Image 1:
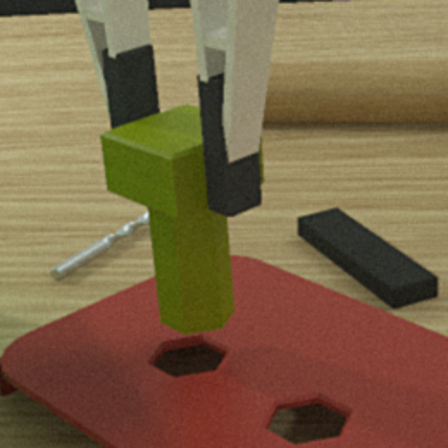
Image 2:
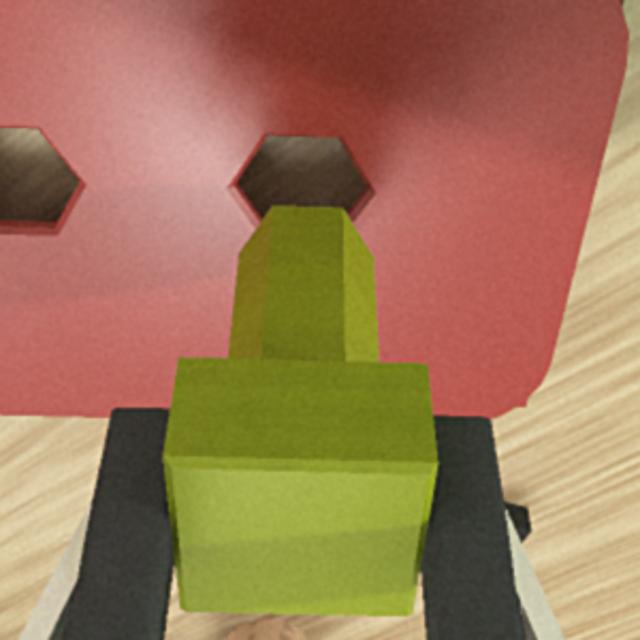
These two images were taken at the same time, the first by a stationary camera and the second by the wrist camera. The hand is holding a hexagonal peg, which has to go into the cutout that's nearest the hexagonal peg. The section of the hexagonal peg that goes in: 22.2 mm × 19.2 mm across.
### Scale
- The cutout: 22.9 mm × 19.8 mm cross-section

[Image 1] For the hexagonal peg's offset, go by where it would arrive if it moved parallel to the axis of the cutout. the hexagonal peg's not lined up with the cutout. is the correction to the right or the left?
to the left

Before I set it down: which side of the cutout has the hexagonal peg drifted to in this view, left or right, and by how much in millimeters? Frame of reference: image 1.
Right, 4 millimeters

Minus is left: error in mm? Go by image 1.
4 mm

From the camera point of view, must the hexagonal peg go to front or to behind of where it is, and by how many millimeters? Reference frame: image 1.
To front, 4 mm

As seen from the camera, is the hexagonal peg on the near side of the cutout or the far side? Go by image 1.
far

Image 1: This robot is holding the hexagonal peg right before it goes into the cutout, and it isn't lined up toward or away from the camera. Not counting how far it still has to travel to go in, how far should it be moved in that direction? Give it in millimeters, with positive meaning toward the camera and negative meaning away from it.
+4 mm
